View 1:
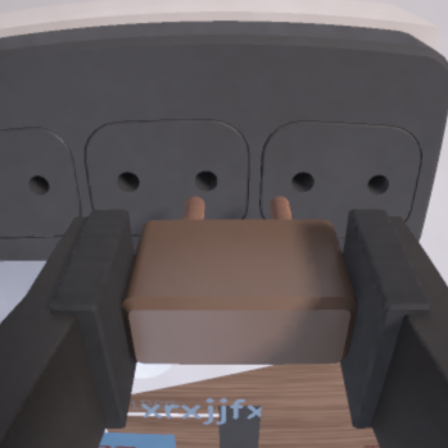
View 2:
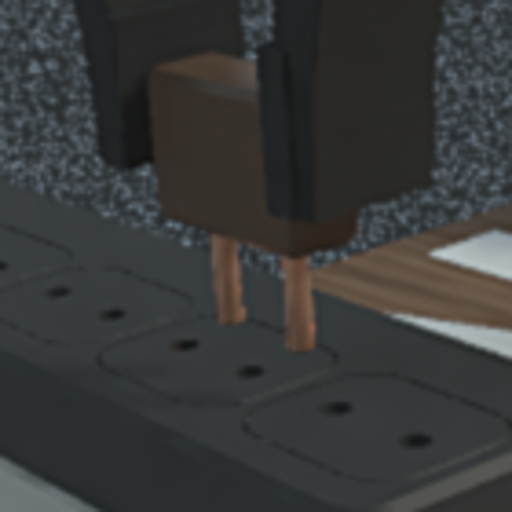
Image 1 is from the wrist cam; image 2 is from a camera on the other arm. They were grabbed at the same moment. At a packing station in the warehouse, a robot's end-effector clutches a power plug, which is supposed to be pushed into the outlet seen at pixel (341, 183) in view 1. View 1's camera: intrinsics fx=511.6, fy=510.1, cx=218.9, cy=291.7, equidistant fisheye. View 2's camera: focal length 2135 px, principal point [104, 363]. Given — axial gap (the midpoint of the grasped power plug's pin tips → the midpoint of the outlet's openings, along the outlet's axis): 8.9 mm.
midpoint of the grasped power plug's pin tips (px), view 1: [237, 203]
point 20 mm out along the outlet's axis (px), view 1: [358, 226]
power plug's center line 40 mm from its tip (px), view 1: [239, 322]
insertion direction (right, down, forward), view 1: [0.02, -0.63, 0.77]
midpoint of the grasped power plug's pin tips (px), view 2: [265, 335]
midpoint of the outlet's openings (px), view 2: [374, 424]
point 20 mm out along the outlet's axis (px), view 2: [366, 304]
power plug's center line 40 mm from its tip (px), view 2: [247, 98]
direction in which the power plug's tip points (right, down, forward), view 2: [0.10, 0.93, 0.35]
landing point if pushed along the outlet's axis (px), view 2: [269, 385]
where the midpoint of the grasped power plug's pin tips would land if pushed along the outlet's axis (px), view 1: [236, 185]
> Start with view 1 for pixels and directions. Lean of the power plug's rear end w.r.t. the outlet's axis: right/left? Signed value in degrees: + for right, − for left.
0
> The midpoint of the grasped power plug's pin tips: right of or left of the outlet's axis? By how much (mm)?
left, 25.0 mm
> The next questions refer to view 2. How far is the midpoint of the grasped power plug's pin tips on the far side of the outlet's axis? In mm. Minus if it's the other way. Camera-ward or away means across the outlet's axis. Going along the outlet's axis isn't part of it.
19.6
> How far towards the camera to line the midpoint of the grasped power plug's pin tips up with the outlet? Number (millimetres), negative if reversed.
19.6
